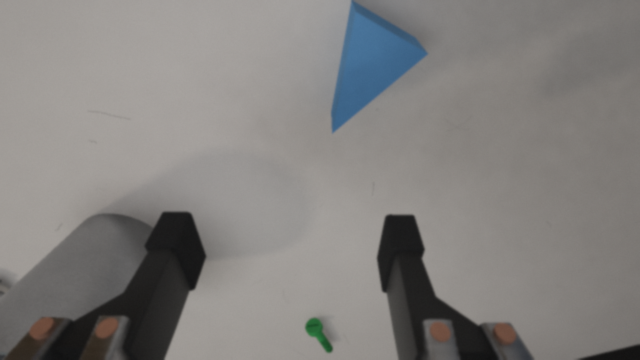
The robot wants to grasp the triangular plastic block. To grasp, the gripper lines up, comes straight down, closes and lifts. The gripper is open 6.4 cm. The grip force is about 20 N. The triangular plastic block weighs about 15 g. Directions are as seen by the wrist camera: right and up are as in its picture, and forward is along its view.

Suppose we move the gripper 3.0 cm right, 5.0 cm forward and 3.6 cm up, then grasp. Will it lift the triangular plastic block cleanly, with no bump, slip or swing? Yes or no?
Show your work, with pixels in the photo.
Open fingertips: (296, 148) and (421, 150)
Their height above the table: 1.0 cm
Way in: clear.
Between the pads: nothing. They close 0.5 cm to the side of it.
Answer: No
